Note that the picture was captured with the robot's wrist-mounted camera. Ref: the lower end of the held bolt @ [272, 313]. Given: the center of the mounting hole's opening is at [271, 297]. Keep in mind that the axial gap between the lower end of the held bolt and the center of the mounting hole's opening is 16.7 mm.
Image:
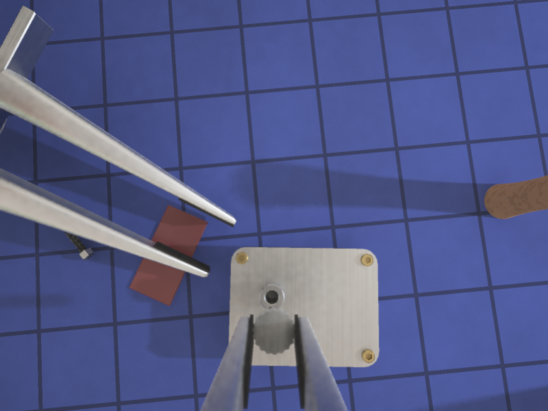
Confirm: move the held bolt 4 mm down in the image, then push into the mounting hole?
No. That move goes the wrong way. Shift the held bolt 4 mm up in the image. Then slide it straight in.
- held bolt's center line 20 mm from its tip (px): [273, 324]
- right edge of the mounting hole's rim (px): [278, 297]
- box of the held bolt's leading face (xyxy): [265, 306, 279, 320]
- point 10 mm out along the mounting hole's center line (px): [271, 300]
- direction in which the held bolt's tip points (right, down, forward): [-0.02, 0.09, 1.00]
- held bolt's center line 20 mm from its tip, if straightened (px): [272, 323]
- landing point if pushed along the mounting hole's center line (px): [272, 306]
